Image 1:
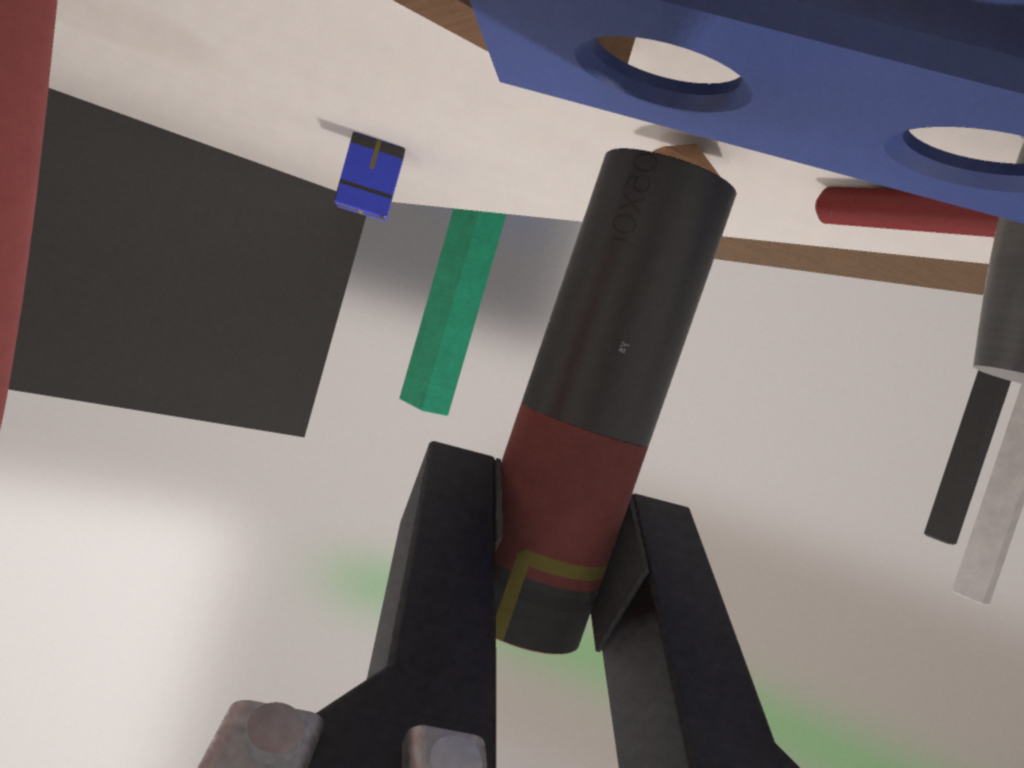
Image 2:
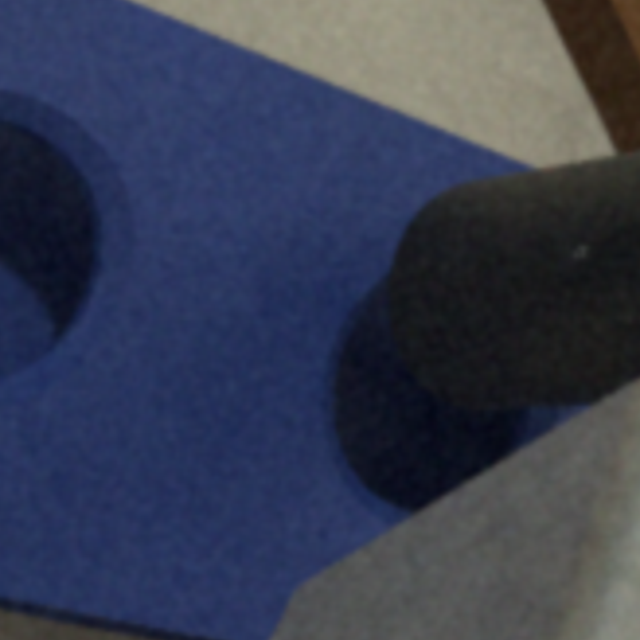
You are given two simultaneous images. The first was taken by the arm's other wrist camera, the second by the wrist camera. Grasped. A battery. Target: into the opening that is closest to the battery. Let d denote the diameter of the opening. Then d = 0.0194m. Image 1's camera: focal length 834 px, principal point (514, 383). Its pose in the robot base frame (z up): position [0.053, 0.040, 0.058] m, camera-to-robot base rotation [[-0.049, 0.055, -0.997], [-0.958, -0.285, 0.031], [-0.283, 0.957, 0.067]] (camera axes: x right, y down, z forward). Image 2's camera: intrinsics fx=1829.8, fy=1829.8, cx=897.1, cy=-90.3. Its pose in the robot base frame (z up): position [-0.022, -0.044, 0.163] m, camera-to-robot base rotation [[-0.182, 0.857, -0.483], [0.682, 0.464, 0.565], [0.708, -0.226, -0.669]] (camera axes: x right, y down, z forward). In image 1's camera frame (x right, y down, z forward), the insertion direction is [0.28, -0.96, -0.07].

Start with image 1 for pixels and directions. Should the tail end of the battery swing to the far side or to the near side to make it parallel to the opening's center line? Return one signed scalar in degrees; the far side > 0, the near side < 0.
1

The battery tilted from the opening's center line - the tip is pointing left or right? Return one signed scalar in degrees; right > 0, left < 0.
2

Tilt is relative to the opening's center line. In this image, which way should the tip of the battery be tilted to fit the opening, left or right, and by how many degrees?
Left, 2 degrees

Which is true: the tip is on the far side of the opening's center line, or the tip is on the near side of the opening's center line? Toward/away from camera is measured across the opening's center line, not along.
far side
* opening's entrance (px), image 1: (661, 77)
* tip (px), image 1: (670, 172)
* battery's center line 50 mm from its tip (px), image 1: (550, 522)
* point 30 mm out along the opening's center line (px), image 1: (593, 306)
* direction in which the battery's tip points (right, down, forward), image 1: [0.32, -0.95, -0.06]
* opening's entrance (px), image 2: (447, 393)
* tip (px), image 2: (484, 293)
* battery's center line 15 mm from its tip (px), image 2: (599, 280)
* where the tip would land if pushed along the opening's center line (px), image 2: (420, 303)
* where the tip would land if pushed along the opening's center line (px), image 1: (692, 101)

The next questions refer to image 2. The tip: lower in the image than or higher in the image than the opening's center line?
higher

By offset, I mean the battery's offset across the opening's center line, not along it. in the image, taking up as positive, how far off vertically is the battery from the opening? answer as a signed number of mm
+8 mm
